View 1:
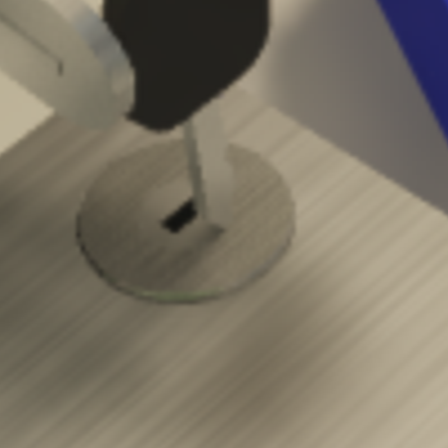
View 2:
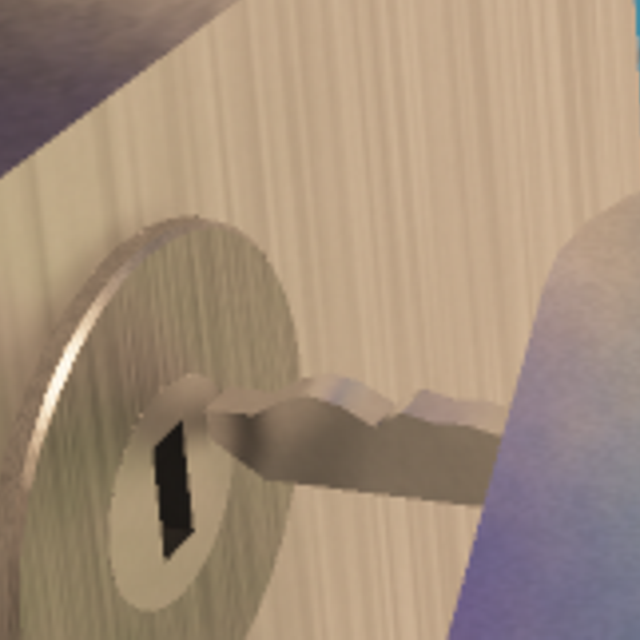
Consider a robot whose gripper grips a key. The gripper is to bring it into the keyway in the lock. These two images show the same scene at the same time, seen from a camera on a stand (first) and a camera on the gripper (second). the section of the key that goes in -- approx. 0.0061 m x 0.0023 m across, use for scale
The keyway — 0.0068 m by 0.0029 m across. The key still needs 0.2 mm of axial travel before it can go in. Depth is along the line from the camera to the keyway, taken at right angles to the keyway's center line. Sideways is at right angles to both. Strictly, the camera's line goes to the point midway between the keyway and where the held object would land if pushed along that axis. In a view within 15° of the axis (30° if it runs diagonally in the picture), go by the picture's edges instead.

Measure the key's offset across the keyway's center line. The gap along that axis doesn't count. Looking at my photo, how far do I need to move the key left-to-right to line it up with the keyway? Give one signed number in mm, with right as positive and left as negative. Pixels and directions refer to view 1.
-4.4 mm
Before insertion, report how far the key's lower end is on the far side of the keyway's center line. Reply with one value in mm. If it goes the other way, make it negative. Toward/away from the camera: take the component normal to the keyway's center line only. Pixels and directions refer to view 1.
-2.6
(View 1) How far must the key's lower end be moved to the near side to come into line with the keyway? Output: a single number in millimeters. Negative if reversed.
-2.6
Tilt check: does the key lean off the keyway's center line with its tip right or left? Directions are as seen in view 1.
left
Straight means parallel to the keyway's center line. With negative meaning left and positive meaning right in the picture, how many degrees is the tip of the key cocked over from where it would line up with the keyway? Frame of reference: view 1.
-2°
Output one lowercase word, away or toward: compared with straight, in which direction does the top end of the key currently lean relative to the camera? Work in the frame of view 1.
away
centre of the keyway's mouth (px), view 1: (185,214)
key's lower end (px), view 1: (221,221)
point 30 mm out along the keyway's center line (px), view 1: (146,44)
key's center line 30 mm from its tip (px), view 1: (192,38)
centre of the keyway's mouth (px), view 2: (172,491)
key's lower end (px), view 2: (219,412)
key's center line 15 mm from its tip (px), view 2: (462,441)
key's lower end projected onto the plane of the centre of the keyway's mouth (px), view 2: (215,412)
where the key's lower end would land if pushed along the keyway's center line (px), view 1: (222,222)
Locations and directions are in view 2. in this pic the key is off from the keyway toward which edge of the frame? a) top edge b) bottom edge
a
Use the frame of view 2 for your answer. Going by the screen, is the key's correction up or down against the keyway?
The correction is down on the screen.
